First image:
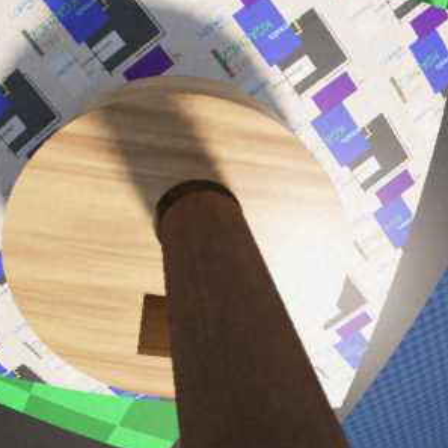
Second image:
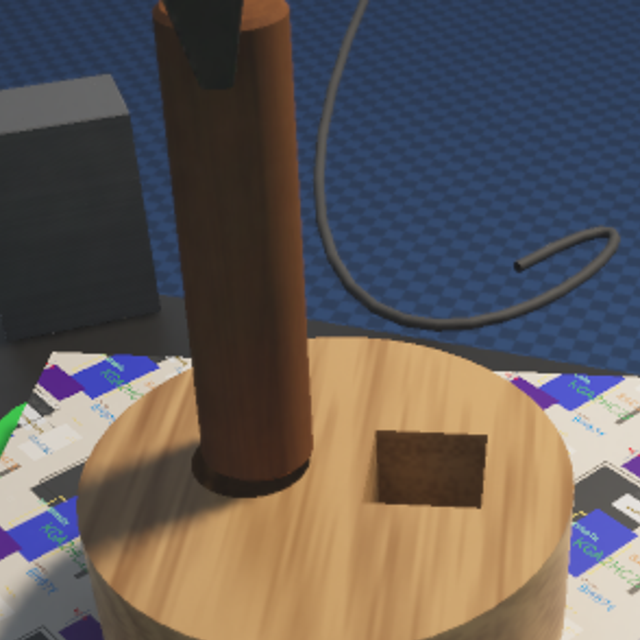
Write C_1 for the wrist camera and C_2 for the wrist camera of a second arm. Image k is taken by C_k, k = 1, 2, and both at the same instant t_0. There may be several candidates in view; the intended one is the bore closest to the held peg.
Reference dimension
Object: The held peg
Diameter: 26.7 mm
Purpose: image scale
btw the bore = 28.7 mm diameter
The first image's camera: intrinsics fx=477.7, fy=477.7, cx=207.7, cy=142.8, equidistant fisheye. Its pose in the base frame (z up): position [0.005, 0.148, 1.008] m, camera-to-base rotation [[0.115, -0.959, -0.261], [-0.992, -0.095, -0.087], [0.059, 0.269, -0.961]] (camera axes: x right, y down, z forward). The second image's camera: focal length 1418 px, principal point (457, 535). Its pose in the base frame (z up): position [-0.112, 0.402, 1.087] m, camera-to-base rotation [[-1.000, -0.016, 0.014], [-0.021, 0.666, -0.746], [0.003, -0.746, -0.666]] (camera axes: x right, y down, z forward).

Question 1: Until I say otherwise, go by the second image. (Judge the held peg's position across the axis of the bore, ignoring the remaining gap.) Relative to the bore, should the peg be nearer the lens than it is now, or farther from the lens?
Nearer
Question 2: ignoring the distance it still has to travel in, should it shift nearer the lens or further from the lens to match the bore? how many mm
nearer the lens, 1.2 mm
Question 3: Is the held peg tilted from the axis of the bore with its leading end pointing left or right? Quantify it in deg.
Left, 1°
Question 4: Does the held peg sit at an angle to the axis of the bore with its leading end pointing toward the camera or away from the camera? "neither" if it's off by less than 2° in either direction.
Toward
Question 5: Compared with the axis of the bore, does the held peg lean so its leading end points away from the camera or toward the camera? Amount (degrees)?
Toward, 4°
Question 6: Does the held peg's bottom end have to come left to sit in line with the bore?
Yes
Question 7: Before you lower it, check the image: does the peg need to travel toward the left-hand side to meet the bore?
Yes
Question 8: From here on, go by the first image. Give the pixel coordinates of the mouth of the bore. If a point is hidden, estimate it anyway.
(198, 222)
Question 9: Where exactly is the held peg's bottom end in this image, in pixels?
(203, 228)
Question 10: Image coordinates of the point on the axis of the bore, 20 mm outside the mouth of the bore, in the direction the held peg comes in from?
(201, 253)
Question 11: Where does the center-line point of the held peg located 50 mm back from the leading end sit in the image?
(229, 329)
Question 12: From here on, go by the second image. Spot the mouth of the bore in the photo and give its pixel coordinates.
(251, 459)
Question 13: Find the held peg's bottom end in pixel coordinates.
(258, 452)
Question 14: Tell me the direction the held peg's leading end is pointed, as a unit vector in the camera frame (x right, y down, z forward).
[-0.02, 0.79, 0.61]
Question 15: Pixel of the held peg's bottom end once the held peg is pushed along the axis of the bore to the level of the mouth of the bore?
(258, 455)
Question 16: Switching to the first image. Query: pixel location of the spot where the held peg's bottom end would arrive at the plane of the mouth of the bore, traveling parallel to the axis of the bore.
(202, 227)
